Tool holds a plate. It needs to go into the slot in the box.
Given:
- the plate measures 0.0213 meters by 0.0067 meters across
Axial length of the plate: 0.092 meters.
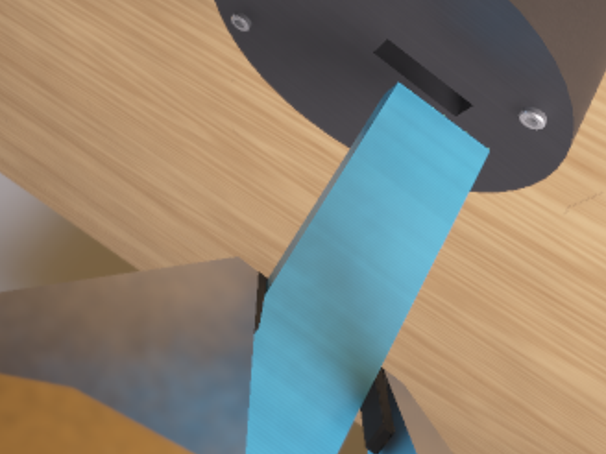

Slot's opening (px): [422, 78]
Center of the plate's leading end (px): [436, 121]
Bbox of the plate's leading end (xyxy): [384, 81, 490, 159]
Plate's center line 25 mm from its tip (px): [375, 229]
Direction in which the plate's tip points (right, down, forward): [0.51, -0.68, 0.53]
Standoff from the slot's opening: 11.9 mm
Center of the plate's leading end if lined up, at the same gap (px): [395, 120]
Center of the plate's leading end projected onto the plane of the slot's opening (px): [463, 76]
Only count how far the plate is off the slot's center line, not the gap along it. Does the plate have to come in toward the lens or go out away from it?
out
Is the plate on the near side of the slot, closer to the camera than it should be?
Yes
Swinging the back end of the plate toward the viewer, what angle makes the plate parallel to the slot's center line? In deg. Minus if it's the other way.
-1
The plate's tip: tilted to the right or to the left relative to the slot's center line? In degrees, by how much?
1 degree left
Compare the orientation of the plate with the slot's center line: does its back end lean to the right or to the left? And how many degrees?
1 degree right
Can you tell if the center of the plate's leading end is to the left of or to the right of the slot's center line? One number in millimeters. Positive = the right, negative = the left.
6.7
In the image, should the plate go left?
Yes
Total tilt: 1 degree
